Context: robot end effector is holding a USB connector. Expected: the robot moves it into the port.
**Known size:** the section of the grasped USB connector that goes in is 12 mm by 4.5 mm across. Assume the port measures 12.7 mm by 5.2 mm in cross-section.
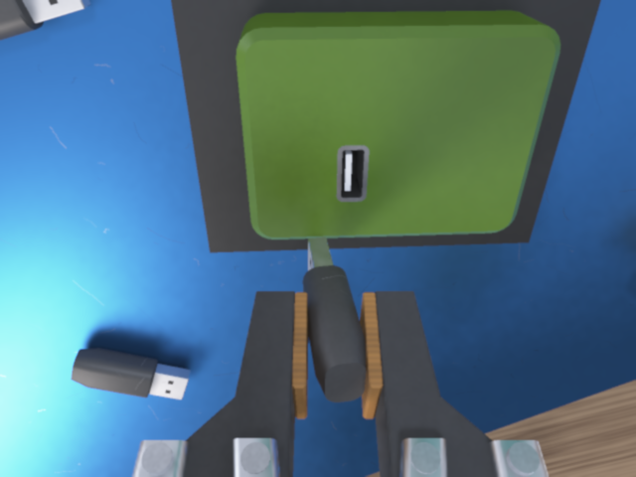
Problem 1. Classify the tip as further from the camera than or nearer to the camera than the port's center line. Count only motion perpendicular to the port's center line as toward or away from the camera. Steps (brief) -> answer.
Tip at (316, 256), port at (352, 174)
Gap along the axis ≈ 6.3 mm
Pushed straight in, it lands at (315, 242)
Its miss has a component of 61.0 px further from the camera
Scale that way ≈ 3.45 px/mm
Offset = 61.0 / 3.45 = 17.7 mm
Final answer: Further

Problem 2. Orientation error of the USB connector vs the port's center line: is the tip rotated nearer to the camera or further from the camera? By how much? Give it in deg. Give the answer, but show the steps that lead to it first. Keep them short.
Tip at (316, 256)
30 mm back along its center line: (337, 348)
If it were straight, that would be at (324, 347)
The difference has a component of 3.3 px further from the camera
At about 3.51 px/mm, that's 3.3 / 3.51 = 0.9 mm
Its tail end leans asin(0.9 / 30) = 2° that way, so its tip points nearer to the camera
Final answer: Nearer, 2 degrees

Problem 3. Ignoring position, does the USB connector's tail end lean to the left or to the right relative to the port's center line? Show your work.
Tip at (316, 256)
30 mm back along its center line: (337, 348)
If it were straight, that would be at (324, 347)
The difference has a component of 12.2 px to the right
At about 5.05 px/mm, that's 12.2 / 5.05 = 2.4 mm
Its tail end leans asin(2.4 / 30) = 5° that way, so its tip points to the left
Final answer: Right

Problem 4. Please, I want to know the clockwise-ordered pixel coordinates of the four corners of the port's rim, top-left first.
(342, 150), (364, 149), (361, 197), (340, 198)

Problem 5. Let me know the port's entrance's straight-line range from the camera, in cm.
11.8 cm

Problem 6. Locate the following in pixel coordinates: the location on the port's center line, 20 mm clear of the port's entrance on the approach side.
(363, 219)

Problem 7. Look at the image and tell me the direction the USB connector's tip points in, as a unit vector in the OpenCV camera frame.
[-0.14, -0.58, 0.80]

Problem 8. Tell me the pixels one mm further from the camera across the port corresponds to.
3.8
